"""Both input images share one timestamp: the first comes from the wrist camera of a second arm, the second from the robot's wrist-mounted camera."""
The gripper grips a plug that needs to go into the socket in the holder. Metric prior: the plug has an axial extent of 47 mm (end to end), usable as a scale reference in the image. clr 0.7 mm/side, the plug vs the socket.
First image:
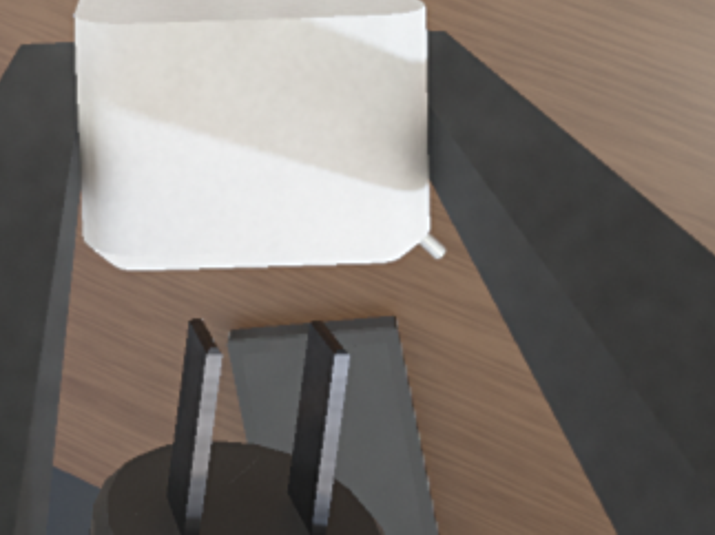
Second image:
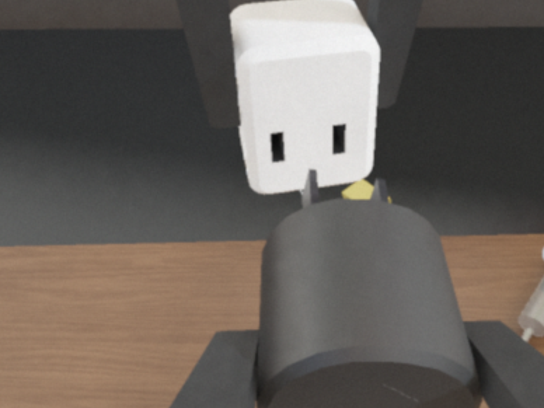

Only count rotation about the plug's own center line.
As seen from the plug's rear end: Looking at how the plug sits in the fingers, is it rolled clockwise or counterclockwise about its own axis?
clockwise

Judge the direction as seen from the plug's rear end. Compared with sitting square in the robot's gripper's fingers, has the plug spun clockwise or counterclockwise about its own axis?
clockwise

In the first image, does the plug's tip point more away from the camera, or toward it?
toward

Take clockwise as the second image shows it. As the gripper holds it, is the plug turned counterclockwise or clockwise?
clockwise
